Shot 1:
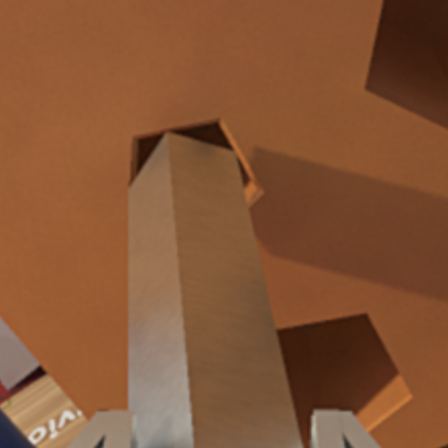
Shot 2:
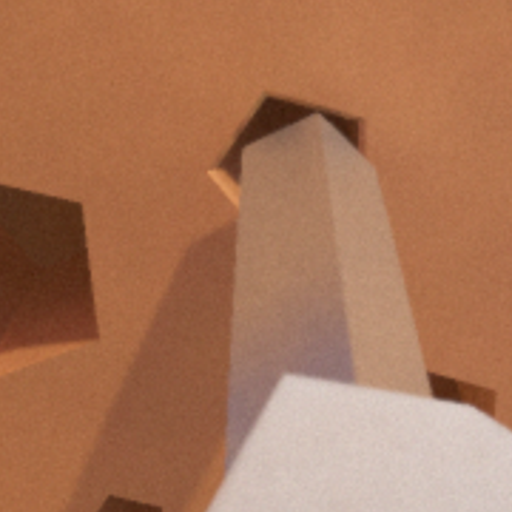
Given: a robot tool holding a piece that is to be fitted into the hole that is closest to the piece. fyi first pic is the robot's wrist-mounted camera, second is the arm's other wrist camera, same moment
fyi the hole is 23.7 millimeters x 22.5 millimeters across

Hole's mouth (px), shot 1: [190, 185]
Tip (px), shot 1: [187, 188]
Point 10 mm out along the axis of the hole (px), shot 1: [190, 210]
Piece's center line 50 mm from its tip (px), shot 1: [204, 332]
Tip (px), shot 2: [305, 177]
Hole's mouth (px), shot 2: [294, 168]
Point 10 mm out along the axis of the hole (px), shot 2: [293, 189]
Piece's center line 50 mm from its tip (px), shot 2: [320, 342]
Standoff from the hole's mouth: 4.7 mm
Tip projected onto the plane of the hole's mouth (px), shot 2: [305, 168]
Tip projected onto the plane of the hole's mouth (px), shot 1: [187, 176]
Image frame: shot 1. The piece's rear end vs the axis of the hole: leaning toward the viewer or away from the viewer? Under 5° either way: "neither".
neither
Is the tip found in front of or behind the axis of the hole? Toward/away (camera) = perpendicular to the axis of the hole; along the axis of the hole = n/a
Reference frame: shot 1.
In front
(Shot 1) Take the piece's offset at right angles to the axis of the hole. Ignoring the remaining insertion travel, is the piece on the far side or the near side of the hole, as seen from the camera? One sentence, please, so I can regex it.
It is on the near side.
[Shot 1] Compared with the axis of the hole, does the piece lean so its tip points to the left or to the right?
Left
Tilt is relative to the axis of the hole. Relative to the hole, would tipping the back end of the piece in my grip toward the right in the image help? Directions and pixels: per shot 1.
No
